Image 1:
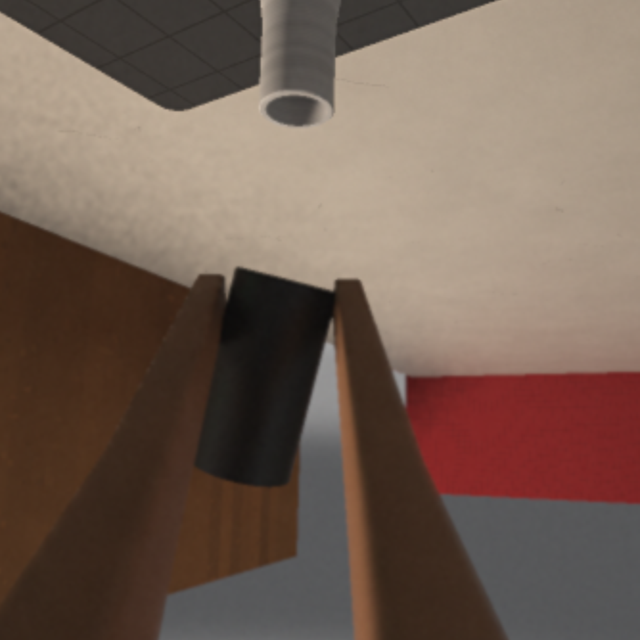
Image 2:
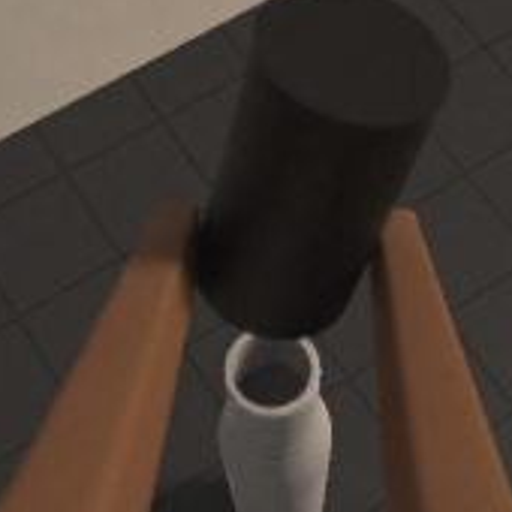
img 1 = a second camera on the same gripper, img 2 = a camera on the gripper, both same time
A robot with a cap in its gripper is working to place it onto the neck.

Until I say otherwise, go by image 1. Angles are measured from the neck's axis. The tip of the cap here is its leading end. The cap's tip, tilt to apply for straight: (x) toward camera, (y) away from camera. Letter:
y
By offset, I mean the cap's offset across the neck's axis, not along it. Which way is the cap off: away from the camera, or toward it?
away
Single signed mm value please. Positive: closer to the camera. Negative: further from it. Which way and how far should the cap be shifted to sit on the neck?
1.1
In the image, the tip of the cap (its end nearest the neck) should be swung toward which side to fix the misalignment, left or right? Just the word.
left
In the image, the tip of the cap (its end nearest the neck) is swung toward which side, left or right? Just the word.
right
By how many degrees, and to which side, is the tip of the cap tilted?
12° to the right
